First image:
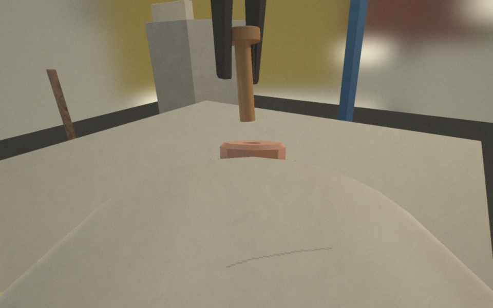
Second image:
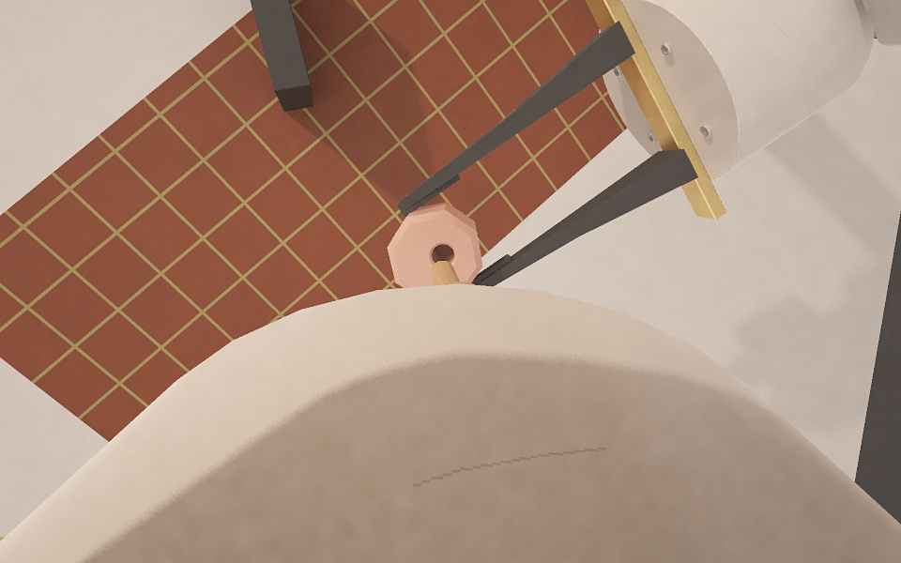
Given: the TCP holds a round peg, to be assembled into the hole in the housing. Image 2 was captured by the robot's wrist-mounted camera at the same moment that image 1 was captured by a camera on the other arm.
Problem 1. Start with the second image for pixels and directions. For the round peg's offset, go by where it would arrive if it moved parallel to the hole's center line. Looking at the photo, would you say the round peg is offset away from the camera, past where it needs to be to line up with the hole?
Yes

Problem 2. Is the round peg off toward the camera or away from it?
away

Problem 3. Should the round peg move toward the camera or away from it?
toward

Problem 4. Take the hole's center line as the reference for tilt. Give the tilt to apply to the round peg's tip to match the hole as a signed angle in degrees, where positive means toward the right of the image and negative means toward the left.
+8°

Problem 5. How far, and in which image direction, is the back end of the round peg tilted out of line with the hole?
8° to the right

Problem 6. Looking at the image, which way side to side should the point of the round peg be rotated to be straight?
Right
